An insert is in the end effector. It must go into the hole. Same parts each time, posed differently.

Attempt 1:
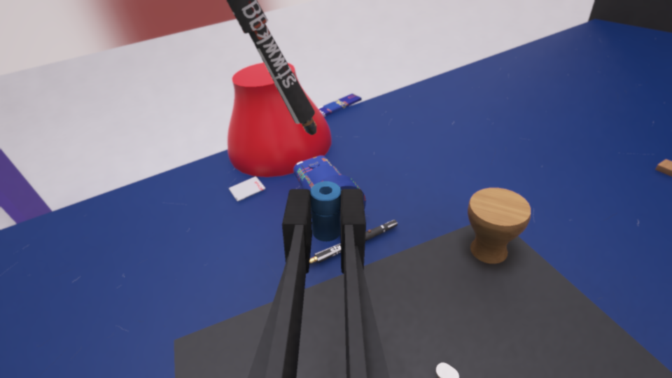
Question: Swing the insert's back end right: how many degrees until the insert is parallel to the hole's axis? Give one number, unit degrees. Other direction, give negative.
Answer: +23
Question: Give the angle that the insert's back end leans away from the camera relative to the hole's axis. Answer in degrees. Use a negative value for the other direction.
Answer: 0
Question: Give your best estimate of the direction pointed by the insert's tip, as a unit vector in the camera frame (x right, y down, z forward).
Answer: [0.39, 0.70, 0.60]
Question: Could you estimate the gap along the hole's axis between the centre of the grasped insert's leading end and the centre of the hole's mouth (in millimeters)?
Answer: 25.4

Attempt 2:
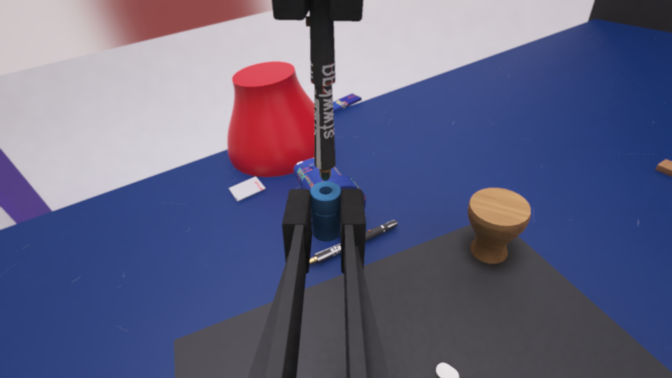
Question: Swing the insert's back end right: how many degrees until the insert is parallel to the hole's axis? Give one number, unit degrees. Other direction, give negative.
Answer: 0
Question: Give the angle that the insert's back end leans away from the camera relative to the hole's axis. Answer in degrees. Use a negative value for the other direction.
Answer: 0
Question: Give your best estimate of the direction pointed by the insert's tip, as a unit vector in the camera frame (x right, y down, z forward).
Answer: [0.00, 0.78, 0.62]
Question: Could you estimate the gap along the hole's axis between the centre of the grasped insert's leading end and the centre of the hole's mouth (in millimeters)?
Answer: 5.7

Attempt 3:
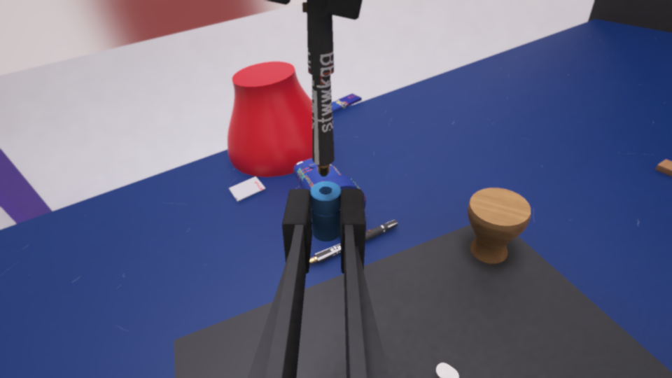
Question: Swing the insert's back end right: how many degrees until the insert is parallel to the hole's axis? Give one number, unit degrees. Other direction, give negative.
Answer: 0
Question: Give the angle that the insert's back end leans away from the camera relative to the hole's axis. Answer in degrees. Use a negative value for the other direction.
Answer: 0
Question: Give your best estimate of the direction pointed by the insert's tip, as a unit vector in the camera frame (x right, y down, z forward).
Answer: [0.00, 0.78, 0.62]
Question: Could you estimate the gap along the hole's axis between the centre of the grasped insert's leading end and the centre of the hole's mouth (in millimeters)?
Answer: 10.2

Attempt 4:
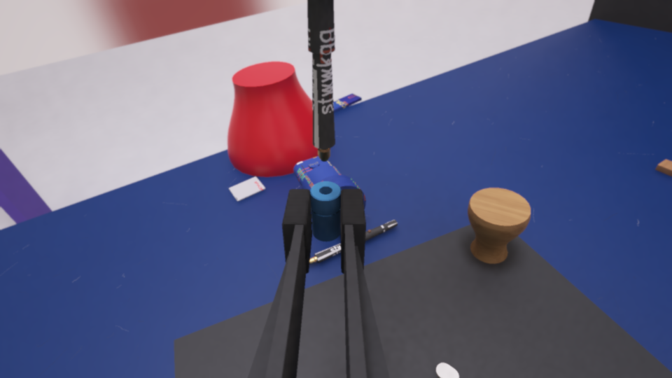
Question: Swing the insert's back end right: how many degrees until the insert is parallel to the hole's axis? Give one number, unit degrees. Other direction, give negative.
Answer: 0
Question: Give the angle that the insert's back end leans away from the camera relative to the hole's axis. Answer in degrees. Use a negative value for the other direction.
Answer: 0
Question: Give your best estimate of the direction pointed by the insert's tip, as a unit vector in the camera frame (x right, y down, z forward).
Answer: [0.00, 0.78, 0.62]
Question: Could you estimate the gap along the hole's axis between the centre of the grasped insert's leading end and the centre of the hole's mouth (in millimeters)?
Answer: 16.4

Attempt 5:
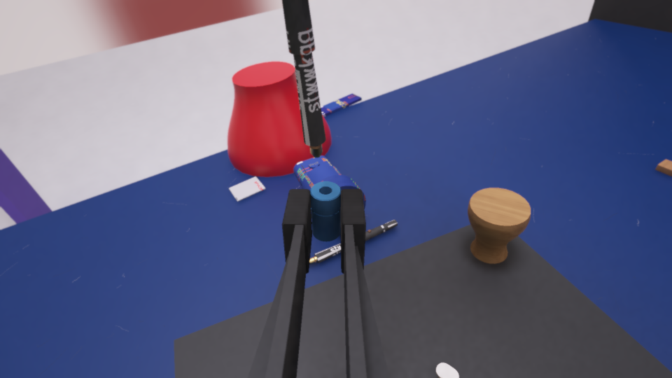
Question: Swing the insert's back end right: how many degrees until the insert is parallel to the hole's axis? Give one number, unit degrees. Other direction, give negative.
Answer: +5
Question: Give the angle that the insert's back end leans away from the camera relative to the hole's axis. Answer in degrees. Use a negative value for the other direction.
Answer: -2
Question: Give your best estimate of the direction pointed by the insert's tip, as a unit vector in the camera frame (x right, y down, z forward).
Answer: [0.08, 0.75, 0.66]
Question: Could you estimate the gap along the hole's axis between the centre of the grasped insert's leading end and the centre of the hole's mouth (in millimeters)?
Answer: 16.2

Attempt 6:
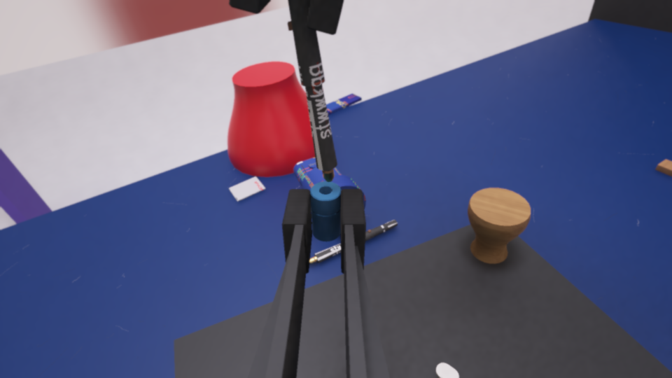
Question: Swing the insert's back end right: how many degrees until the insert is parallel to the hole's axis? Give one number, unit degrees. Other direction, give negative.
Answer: +7
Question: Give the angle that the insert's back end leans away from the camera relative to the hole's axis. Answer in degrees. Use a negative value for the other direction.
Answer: +3
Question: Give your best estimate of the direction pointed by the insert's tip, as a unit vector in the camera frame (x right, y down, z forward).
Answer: [0.13, 0.81, 0.58]
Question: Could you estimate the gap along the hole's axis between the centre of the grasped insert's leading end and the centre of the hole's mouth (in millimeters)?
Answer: 4.6

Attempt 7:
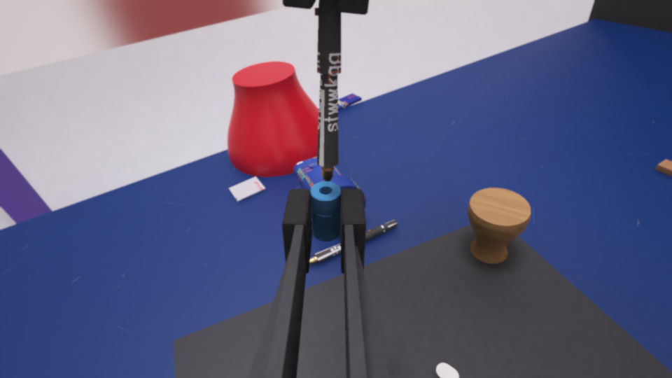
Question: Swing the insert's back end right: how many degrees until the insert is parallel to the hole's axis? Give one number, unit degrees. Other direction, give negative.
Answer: -2
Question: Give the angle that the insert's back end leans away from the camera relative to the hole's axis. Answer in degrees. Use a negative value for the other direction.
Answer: +12
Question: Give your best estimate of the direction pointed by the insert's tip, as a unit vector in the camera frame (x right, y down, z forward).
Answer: [-0.02, 0.89, 0.45]
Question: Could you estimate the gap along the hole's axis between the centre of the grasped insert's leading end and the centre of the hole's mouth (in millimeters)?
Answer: 7.6

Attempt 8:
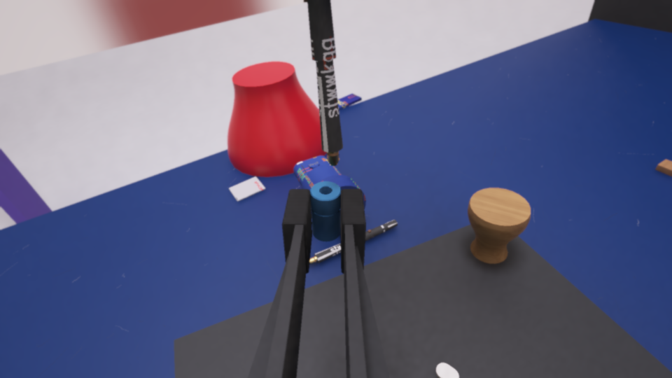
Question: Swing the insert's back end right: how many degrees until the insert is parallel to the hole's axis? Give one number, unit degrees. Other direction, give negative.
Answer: +4
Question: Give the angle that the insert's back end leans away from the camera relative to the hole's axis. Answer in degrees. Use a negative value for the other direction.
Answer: +7
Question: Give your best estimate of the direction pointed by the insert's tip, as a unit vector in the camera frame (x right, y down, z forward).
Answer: [0.08, 0.85, 0.52]
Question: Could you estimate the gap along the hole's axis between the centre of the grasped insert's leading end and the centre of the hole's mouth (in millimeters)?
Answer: 11.1
